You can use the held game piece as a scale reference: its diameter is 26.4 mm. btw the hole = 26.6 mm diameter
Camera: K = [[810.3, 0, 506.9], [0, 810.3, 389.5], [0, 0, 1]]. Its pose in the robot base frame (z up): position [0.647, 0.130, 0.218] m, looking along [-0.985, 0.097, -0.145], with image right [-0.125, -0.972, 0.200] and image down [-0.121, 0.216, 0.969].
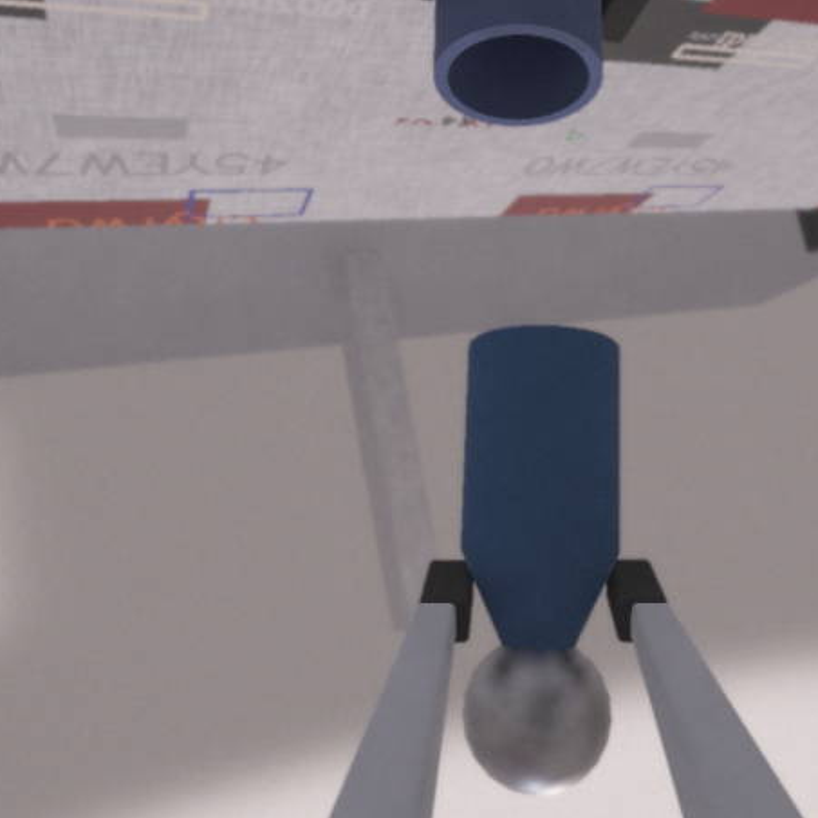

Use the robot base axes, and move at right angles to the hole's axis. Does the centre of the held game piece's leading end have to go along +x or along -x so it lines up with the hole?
+x
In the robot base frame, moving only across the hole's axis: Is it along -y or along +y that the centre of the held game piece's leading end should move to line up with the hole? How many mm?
+y, 3.9 mm
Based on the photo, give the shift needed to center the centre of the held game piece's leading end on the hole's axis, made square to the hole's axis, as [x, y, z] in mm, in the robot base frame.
[1.8, 3.9, -0.9]
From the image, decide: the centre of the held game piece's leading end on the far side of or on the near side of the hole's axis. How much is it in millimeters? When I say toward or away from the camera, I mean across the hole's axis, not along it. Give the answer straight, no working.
far side, 1.4 mm
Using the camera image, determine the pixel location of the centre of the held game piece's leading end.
(543, 346)
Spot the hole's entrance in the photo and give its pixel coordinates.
(518, 80)
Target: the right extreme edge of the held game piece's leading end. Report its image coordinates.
(616, 347)
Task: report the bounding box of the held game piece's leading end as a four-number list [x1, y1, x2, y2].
[471, 324, 616, 364]
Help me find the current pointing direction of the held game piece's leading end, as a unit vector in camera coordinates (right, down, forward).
[0.03, -0.98, 0.21]
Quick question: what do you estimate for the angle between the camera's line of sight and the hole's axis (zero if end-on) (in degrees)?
56.0°
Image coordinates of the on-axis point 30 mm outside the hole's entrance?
(519, 229)
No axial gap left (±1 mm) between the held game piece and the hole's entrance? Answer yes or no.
no
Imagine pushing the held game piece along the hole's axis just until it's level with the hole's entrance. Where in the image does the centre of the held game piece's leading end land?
(540, 84)
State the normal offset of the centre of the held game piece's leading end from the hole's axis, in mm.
4.4 mm
